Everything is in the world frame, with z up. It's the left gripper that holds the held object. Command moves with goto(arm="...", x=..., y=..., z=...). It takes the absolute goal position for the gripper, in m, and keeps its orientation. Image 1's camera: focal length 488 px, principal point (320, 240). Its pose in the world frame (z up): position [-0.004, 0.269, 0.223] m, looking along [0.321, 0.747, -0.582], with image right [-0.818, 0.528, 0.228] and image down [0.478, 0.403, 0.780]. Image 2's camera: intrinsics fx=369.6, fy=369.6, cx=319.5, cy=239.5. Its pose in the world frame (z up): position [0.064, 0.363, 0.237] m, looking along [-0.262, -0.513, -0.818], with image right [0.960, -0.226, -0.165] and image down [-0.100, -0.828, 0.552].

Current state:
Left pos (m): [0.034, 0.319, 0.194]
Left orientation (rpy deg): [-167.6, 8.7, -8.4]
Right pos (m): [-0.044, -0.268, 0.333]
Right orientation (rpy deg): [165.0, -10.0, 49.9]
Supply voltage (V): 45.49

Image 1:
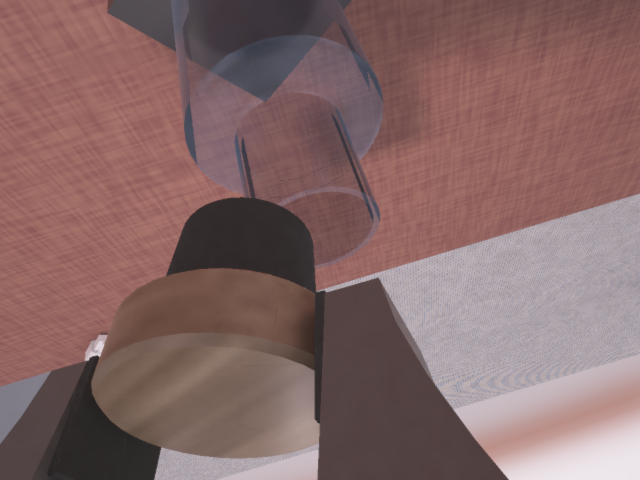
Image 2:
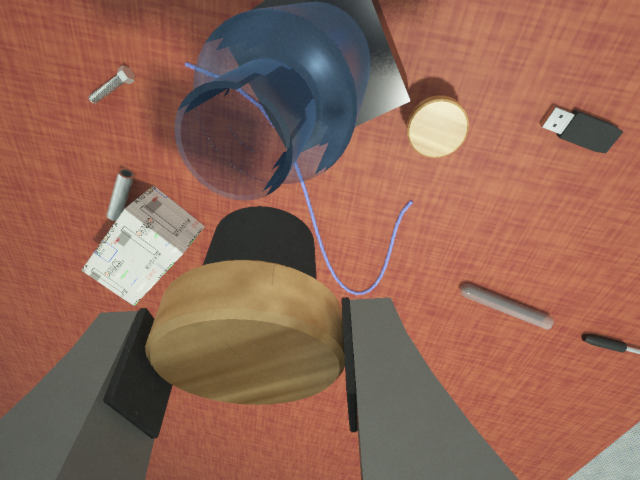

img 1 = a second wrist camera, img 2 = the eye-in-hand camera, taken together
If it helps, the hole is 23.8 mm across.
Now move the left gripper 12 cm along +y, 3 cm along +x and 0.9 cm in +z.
goto(arm="left", x=0.064, y=0.439, z=0.203)
